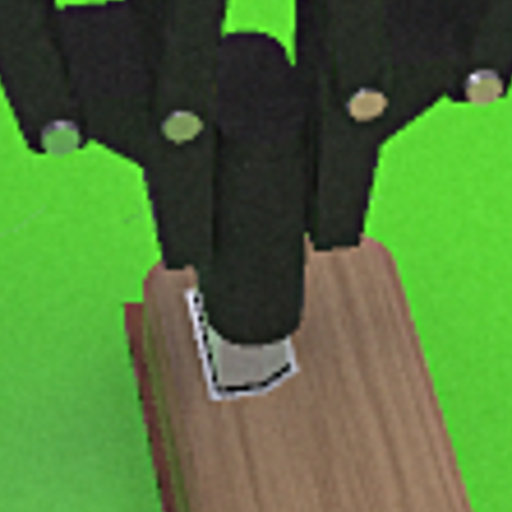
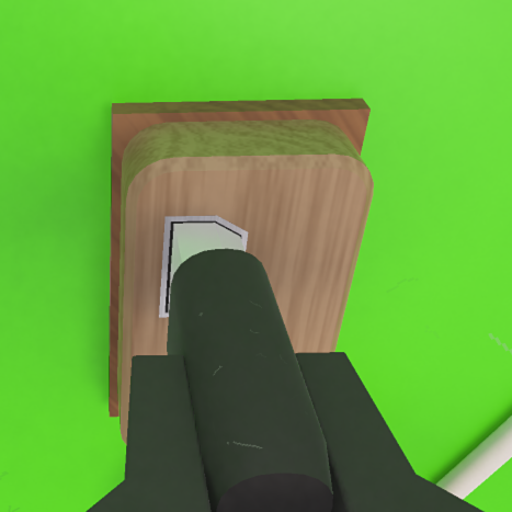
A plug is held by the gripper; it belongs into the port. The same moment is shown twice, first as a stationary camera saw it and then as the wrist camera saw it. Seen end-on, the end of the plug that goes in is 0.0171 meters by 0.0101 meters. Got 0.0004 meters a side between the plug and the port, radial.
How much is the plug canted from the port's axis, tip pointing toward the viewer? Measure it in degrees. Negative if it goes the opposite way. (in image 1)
0
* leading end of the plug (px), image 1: (243,337)
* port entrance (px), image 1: (243,339)
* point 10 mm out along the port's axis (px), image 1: (245,290)
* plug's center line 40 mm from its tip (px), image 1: (250,129)
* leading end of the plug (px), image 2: (203,267)
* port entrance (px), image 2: (202,268)
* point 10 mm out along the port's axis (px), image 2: (212,309)
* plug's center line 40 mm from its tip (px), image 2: (253,477)
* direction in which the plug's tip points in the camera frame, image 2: [0.00, -0.58, 0.82]
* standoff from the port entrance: 0 mm
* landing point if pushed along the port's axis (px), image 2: (203,267)
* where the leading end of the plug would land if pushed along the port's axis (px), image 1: (243,338)
